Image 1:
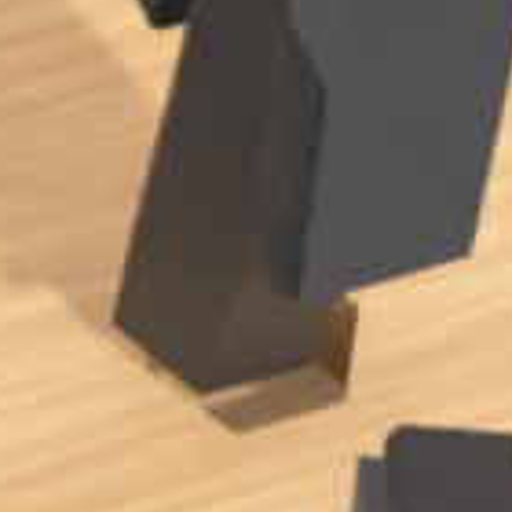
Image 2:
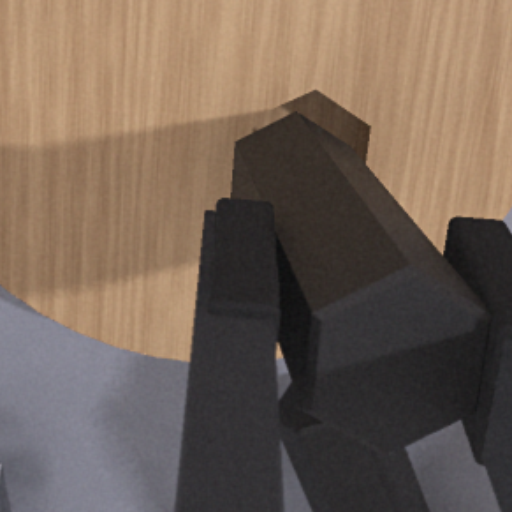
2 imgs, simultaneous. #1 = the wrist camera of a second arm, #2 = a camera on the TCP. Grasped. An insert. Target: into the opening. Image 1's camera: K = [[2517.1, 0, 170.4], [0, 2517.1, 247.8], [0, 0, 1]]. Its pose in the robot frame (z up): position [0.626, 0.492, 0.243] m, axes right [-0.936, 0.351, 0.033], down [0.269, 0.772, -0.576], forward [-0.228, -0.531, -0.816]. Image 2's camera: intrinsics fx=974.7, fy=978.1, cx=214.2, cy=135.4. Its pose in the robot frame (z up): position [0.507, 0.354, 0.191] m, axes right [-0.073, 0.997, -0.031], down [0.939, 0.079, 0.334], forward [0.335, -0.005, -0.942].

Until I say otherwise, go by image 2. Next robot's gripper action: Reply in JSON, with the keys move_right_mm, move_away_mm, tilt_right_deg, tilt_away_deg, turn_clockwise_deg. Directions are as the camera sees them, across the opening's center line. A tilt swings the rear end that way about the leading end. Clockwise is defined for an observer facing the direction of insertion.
{"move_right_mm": 3.8, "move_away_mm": -2.0, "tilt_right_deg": -8, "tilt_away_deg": 2, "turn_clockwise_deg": 0}
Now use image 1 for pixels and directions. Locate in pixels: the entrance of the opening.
[253, 337]
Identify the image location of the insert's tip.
[217, 300]
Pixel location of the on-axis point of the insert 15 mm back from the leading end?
[243, 225]
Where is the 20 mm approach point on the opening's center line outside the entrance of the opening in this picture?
[267, 219]
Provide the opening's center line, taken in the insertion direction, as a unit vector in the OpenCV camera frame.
[-0.03, 0.58, 0.82]
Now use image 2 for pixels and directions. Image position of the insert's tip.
[289, 174]
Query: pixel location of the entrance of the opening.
[308, 153]
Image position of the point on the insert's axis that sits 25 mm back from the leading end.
[320, 229]
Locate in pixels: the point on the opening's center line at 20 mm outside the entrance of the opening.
[316, 200]
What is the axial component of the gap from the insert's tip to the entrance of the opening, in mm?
3.5
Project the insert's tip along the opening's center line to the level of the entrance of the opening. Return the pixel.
[288, 167]
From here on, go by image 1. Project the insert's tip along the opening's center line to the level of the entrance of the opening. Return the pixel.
[215, 319]
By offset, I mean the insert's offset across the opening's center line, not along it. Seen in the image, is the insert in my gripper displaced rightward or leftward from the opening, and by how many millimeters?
Leftward, 3.9 mm
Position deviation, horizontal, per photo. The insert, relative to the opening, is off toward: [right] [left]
Left
